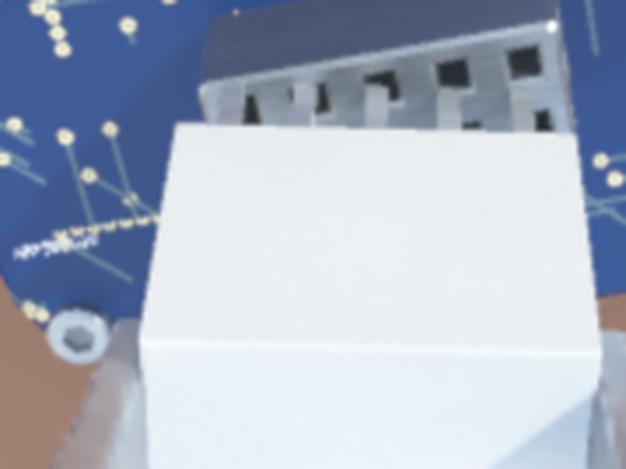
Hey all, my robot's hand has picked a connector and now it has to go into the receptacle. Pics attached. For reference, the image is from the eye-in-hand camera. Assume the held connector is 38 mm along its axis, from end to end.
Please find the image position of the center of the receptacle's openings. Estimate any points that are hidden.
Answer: (389, 122)

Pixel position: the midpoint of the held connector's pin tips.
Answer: (375, 128)

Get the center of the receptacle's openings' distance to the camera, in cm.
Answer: 16.8 cm

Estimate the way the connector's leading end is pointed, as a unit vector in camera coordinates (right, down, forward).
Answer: [0.03, -0.60, 0.80]

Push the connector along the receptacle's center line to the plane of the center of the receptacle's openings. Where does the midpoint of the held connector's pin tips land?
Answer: (376, 127)

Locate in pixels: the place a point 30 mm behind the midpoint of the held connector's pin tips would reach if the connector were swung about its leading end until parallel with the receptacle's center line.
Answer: (369, 356)

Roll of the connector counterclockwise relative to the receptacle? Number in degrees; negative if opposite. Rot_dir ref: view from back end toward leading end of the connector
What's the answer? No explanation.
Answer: -13

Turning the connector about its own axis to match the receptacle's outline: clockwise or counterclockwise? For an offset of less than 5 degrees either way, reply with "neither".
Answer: Counterclockwise
